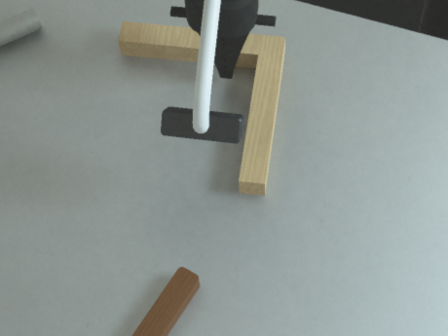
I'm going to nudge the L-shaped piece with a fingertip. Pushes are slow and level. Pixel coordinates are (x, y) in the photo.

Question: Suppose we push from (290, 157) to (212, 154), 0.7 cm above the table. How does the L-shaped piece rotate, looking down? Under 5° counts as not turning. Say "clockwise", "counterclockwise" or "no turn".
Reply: clockwise
